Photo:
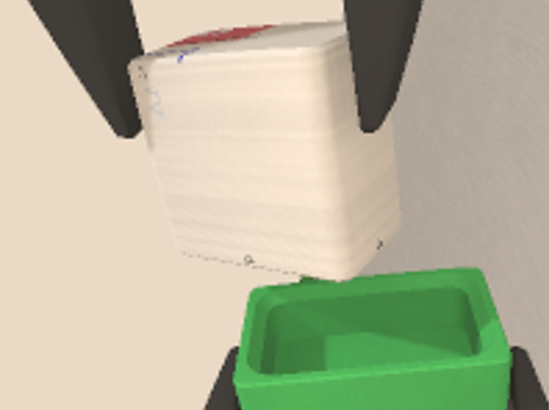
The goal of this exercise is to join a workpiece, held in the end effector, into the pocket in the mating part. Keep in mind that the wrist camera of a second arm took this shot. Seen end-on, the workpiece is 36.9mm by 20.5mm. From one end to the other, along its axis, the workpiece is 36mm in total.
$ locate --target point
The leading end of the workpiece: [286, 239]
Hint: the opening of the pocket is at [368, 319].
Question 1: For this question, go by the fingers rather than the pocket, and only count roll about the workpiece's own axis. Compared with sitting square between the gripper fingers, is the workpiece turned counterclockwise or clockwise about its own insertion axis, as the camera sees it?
Clockwise
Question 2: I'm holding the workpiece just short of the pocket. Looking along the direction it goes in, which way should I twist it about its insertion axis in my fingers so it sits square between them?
Counterclockwise
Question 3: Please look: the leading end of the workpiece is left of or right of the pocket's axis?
Left
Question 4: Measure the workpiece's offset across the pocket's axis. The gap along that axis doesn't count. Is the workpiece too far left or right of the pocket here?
left
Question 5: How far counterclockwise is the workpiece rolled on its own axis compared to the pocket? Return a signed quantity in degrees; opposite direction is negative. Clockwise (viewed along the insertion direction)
-30
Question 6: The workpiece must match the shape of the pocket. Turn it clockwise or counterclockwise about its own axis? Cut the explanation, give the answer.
Counterclockwise
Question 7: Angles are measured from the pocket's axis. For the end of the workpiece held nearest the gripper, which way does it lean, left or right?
left
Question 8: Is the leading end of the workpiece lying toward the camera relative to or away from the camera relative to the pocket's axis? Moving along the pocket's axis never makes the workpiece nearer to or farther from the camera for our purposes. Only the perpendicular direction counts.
Away
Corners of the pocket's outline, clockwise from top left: [267, 295], [464, 276], [486, 347], [256, 369]
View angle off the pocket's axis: 54°
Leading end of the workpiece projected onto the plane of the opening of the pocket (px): [297, 301]
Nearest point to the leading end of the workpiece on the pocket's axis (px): [361, 253]
